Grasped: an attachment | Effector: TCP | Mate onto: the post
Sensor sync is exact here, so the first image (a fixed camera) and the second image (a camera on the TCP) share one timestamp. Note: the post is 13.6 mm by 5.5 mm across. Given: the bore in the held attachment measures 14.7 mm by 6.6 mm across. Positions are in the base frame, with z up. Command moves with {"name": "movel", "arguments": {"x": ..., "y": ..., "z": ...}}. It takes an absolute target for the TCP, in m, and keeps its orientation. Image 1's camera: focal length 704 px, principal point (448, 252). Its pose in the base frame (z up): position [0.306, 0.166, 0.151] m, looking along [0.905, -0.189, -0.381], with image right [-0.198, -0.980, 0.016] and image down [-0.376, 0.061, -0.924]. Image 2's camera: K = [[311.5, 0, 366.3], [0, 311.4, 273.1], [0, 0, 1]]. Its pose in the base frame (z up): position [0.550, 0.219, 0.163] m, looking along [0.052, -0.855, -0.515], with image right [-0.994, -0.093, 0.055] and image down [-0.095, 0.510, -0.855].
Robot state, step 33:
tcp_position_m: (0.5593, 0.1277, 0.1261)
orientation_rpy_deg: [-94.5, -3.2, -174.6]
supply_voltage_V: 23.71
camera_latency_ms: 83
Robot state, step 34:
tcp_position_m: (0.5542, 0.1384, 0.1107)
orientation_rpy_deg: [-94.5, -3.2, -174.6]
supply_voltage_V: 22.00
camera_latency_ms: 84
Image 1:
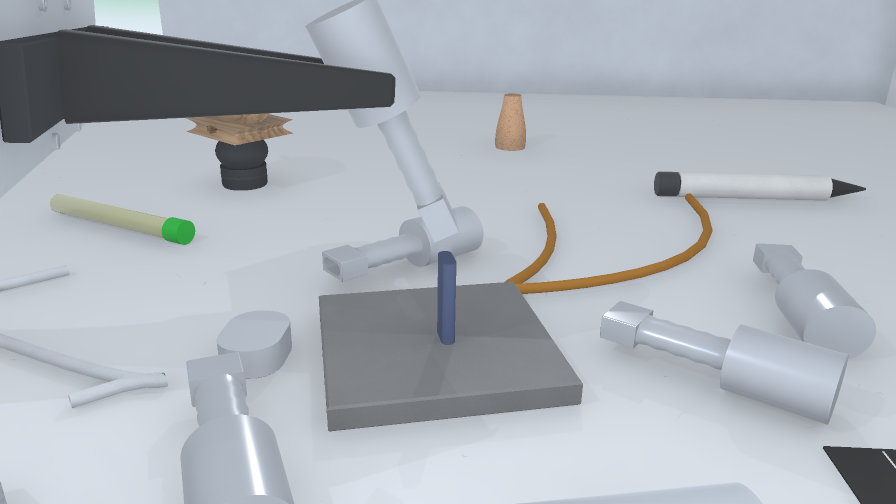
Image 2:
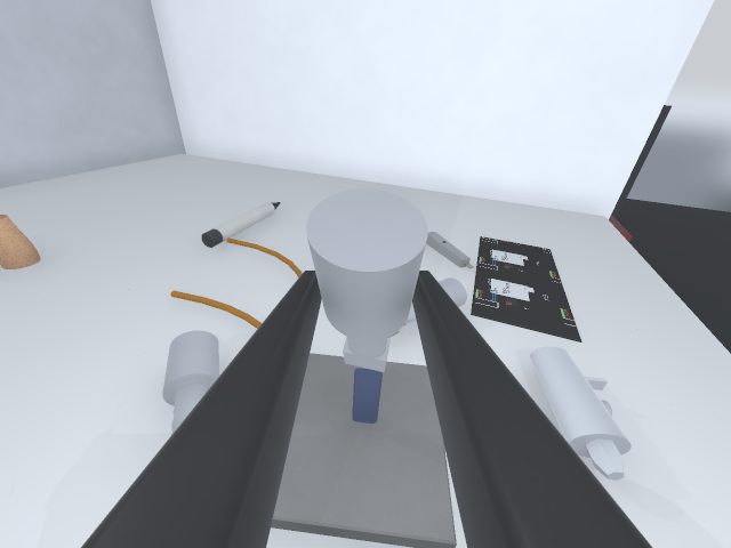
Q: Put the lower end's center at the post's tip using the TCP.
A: {"name": "movel", "arguments": {"x": 0.5528, "y": 0.1376, "z": 0.0992}}
